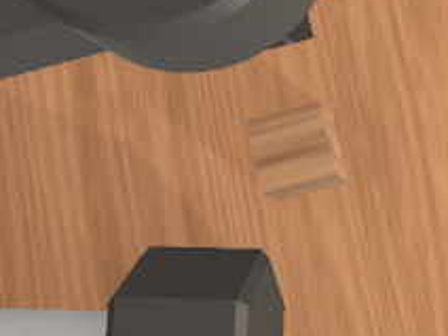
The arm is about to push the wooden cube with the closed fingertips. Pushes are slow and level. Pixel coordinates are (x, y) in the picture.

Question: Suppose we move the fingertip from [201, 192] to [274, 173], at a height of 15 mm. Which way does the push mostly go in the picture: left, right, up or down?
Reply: right

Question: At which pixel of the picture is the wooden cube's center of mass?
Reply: [298, 152]

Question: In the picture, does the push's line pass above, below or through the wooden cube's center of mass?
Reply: Below it

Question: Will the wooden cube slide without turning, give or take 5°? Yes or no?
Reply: No
